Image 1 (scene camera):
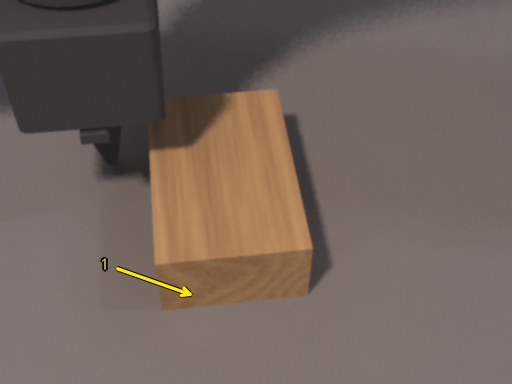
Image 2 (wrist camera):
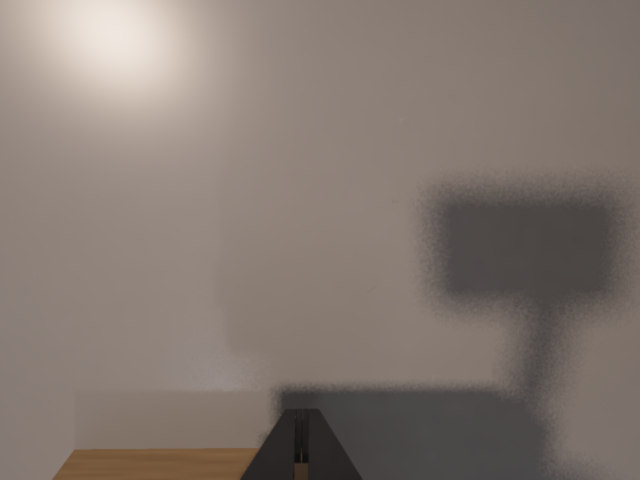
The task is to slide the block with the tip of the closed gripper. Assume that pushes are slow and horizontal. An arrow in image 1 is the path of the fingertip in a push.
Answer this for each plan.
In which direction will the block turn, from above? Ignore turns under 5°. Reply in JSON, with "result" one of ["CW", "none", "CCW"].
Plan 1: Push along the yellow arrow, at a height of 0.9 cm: {"result": "CCW"}
